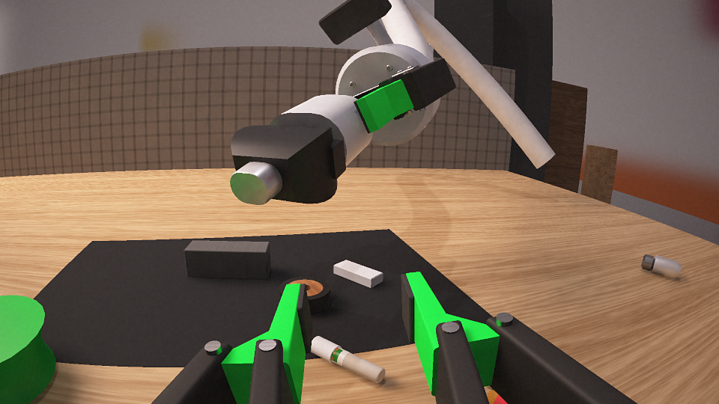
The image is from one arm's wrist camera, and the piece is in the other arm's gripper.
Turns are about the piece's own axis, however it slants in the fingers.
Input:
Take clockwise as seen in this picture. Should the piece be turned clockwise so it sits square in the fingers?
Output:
No
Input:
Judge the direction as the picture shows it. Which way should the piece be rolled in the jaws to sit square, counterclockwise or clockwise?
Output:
Counterclockwise
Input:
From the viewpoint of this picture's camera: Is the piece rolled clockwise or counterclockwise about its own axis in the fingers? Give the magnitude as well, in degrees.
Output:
Clockwise, 23°
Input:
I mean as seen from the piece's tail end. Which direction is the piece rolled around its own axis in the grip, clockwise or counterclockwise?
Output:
Counterclockwise
